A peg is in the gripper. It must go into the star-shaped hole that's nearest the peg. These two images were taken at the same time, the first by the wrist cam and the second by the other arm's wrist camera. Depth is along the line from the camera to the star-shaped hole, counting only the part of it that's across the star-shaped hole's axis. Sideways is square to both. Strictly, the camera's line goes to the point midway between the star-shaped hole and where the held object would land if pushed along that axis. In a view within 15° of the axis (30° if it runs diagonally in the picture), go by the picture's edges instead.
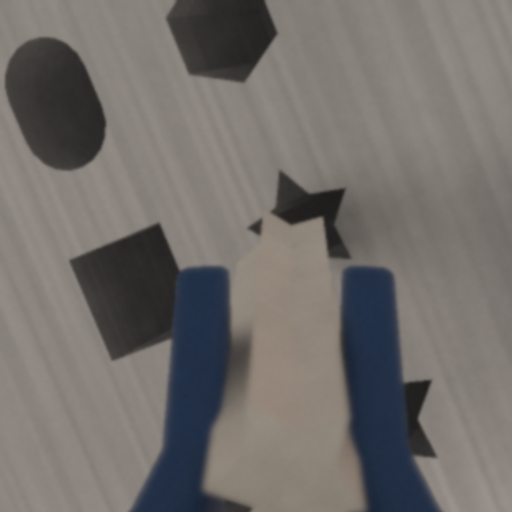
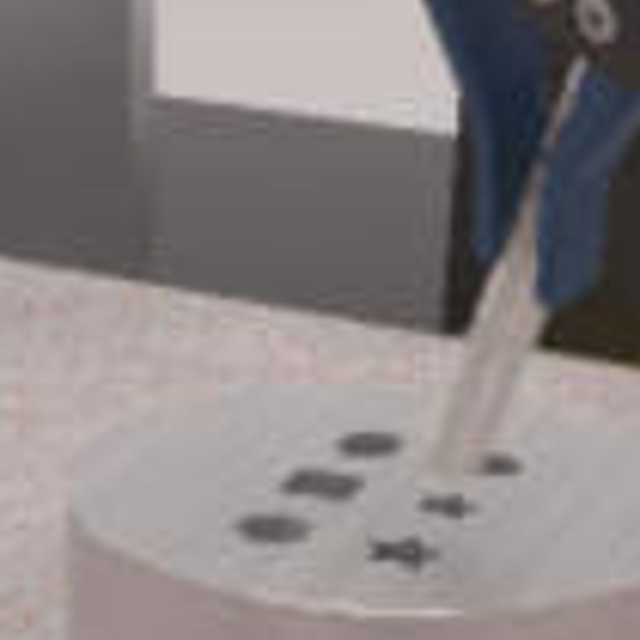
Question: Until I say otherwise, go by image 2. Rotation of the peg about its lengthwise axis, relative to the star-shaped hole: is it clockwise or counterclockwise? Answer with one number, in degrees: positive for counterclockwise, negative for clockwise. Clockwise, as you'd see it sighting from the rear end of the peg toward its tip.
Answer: 4
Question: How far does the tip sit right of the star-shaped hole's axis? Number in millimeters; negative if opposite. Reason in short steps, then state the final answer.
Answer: Tip at (449, 466), star-shaped hole at (447, 506)
Gap along the axis ≈ 6.2 mm
Pushed straight in, it lands at (445, 509)
Its miss has a component of 1.6 px left
Scale that way ≈ 7.33 px/mm
Offset = 1.6 / 7.33 = 0.2 mm
Answer: -0.2
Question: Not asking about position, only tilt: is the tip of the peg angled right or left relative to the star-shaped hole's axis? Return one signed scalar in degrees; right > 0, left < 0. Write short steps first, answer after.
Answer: Tip at (449, 466)
30 mm back along its center line: (526, 274)
If it were straight, that would be at (467, 243)
The difference has a component of 60.4 px right
At about 7.91 px/mm, that's 60.4 / 7.91 = 7.6 mm
Its rear end leans asin(7.6 / 30) = 15° that way, so its tip points left
Answer: -15
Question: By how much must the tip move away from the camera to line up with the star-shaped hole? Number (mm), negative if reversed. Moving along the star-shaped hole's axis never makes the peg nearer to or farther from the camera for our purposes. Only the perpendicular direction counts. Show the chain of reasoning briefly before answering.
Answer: Image 2: tip at (449, 466), star-shaped hole at (447, 506)
Image 1: tip at (287, 252), star-shaped hole at (302, 225)
Let g be the gap along the axis, d the offset away from image 2's camera, and s the offset to the right in image 2
s ≈ -0.2 mm
In image 2 it looks 5.3 mm out along the axis: 0.94 g + 0.35 d = 5.3
In image 1 it looks 1.5 mm across the axis (down is positive): -0.98 d - 0.22 s = 1.5
Solving: g = 6.2 mm, d = -1.5 mm
Answer: 1.5
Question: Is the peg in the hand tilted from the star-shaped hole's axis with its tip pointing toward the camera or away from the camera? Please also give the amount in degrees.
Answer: 14° away
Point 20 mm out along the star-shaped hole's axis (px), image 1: (217, 267)
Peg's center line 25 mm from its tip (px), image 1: (287, 322)
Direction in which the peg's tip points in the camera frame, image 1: [0.00, -0.29, 0.96]
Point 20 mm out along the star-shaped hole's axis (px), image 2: (459, 363)
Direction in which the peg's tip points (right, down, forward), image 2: [-0.25, 0.69, 0.68]
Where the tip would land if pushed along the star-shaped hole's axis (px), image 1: (310, 240)
